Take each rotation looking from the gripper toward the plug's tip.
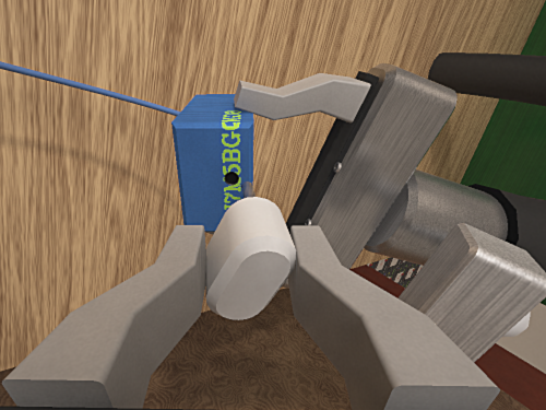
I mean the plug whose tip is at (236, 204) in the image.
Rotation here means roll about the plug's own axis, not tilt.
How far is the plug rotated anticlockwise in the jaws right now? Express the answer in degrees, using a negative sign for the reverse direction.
-26.7
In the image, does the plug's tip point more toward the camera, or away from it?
away
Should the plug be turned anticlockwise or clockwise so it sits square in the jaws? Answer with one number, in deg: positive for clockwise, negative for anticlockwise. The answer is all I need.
-26.7
